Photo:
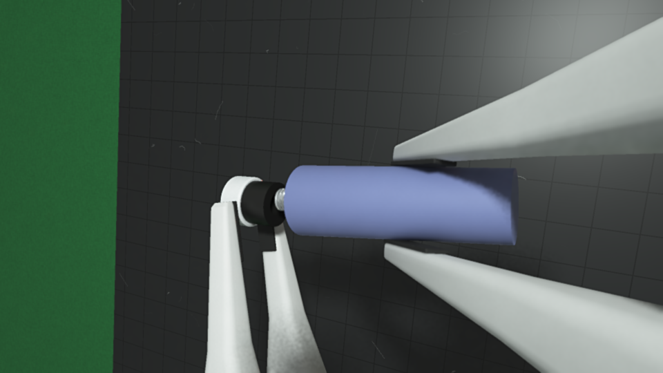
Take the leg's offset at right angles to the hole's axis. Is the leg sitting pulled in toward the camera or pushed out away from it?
Pulled in toward the camera, 5.9 mm.
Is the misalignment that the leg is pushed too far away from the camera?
No
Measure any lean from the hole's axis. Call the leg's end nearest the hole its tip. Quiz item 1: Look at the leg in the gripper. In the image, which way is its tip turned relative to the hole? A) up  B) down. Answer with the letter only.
B
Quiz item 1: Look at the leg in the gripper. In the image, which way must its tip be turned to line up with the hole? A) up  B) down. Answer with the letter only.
A
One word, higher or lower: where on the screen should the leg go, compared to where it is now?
lower
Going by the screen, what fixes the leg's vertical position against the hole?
Bring it lower
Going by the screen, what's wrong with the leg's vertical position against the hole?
It's high
